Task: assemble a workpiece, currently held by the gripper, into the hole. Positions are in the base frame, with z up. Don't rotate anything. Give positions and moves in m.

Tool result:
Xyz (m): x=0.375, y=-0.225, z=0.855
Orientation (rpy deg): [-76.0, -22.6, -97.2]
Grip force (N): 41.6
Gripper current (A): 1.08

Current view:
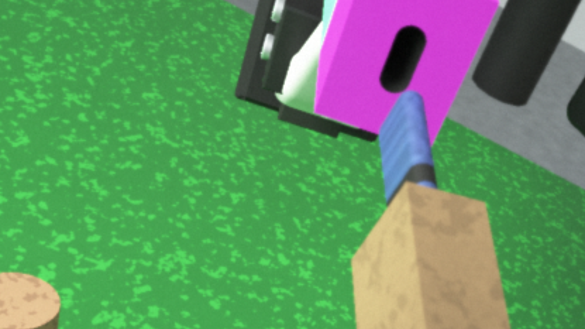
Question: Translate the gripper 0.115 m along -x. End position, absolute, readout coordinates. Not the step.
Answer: x=0.260, y=-0.225, z=0.855
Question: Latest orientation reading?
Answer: [-76.0, -22.6, -97.2]
